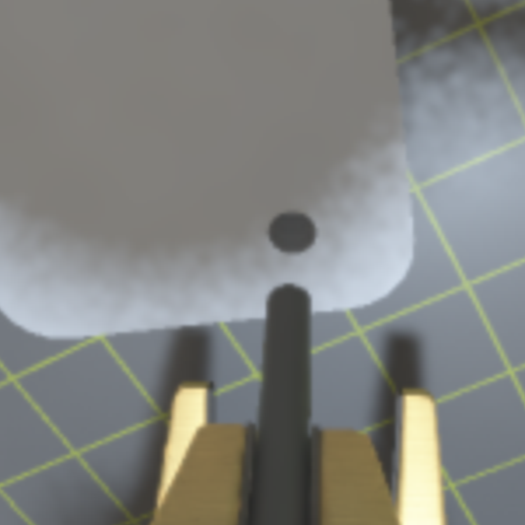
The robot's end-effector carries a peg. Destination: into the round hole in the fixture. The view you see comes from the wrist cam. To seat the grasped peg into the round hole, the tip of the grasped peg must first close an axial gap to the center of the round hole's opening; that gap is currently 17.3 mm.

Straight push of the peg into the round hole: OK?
Yes. It's lined up and straight, so guide it straight in.
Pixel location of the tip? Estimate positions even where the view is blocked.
(289, 300)
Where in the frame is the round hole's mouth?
(292, 232)
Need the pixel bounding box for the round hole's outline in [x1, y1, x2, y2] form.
[268, 211, 316, 253]
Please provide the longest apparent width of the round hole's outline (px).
48
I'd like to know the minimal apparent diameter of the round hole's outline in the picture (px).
42
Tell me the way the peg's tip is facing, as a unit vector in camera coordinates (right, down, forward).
[0.07, -0.60, 0.80]
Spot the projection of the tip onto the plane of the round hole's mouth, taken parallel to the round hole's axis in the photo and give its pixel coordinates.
(292, 232)
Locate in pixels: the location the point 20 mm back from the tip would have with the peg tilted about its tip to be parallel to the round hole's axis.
(284, 399)
